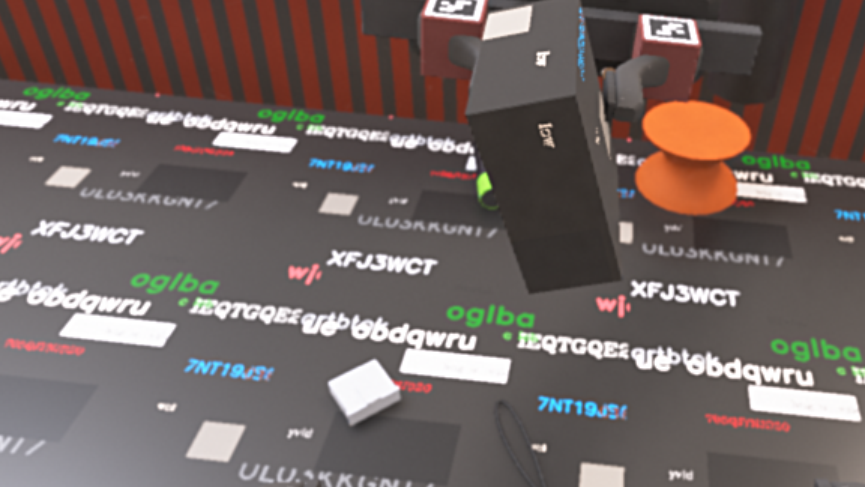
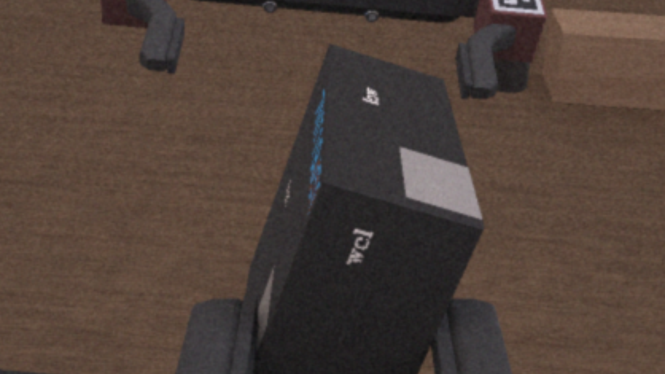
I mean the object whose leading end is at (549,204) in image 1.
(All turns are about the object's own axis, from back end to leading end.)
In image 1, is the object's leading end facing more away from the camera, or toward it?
toward

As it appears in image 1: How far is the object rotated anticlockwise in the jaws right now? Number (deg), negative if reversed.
19

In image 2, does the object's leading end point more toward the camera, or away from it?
away
